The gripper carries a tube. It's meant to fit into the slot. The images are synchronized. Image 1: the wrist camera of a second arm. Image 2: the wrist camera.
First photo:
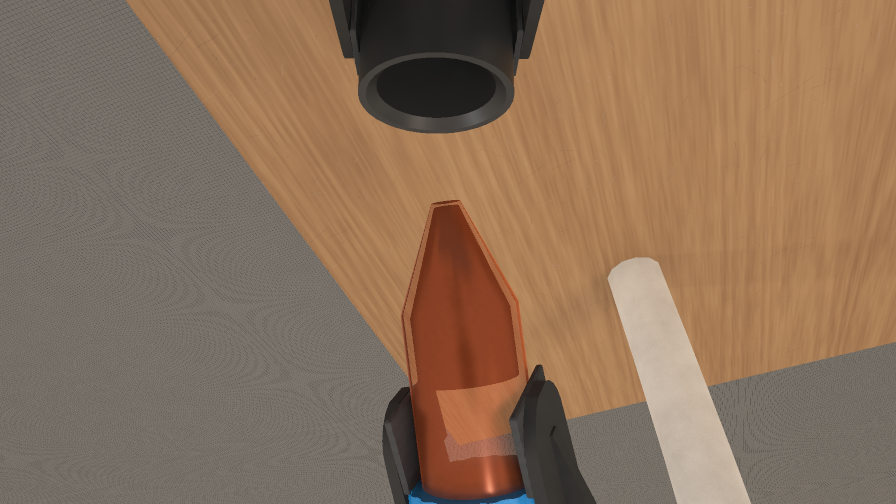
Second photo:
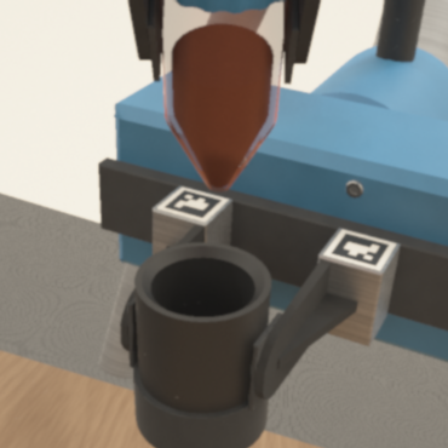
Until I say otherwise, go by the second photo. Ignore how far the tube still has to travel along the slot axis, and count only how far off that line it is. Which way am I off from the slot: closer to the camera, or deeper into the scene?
Deeper into the scene.

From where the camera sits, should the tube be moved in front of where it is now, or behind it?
in front

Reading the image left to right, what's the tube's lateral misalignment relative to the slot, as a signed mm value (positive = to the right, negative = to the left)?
+3.1 mm

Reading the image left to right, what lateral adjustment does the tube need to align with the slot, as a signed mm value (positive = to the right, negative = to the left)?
-3.1 mm

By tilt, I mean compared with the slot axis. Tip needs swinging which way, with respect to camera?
Toward the camera.

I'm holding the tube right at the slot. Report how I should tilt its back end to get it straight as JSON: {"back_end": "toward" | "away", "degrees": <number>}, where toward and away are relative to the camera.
{"back_end": "away", "degrees": 18}

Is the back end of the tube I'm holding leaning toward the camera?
Yes.
